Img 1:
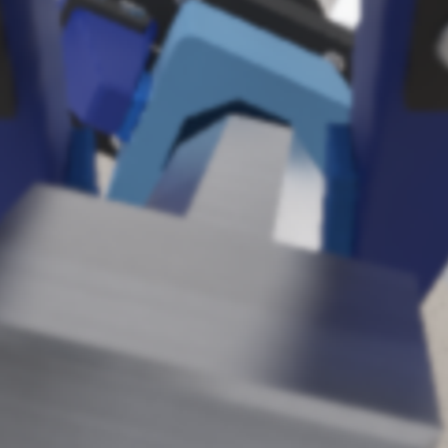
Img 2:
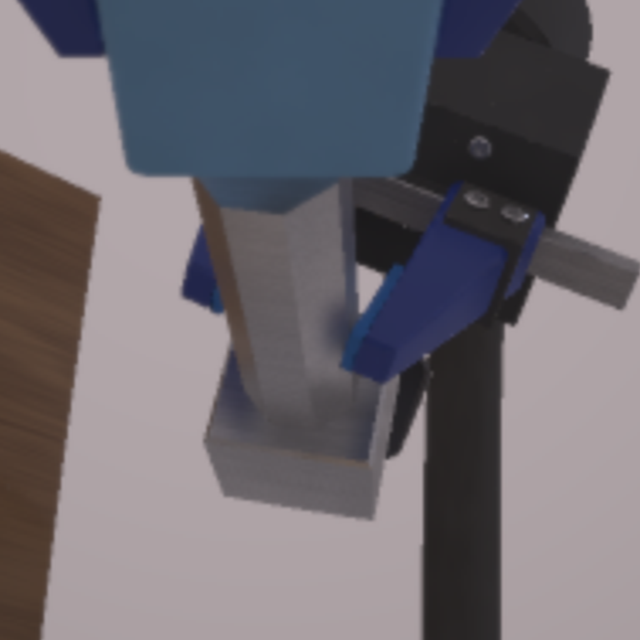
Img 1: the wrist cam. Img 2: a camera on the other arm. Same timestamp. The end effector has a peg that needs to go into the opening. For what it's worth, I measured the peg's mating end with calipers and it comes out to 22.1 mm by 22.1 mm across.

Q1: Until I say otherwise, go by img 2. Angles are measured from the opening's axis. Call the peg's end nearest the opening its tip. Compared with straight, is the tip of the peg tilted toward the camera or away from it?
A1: The tip is tilted 2.5° away from the camera.
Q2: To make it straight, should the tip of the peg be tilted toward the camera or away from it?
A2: The tip should be tilted 2.5° toward the camera.
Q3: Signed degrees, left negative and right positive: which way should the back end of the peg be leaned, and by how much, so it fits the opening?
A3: -5.3°
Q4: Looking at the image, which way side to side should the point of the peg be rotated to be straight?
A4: Right
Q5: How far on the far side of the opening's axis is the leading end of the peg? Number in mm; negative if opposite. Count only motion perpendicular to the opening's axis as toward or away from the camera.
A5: 1.8
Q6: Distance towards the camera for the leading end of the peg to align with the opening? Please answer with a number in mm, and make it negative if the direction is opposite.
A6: 1.8
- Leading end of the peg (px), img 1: (244, 193)
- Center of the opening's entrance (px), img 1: (235, 170)
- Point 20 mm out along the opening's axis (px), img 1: (238, 200)
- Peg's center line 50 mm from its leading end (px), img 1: (213, 303)
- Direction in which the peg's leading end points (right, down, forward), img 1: [0.10, -0.37, 0.93]
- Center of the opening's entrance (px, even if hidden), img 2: (269, 61)
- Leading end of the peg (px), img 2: (268, 148)
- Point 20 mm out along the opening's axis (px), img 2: (268, 149)
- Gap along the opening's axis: 22.3 mm
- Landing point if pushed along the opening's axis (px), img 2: (268, 50)
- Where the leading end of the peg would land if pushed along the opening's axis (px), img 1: (240, 160)
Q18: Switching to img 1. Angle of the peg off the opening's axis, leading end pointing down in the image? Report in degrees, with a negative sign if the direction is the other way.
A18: 0.0
